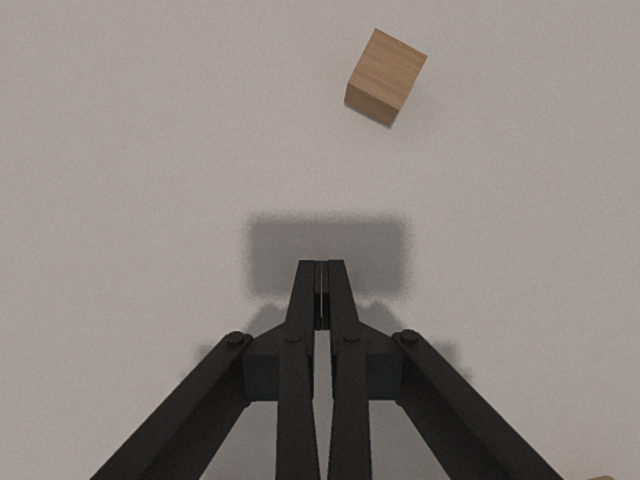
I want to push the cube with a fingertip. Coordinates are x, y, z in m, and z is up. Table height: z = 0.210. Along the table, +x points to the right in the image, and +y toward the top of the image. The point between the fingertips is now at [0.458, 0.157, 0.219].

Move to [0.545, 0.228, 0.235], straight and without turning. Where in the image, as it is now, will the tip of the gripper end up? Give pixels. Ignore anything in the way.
[576, 79]

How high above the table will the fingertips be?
0.025 m

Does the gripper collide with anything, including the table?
No.
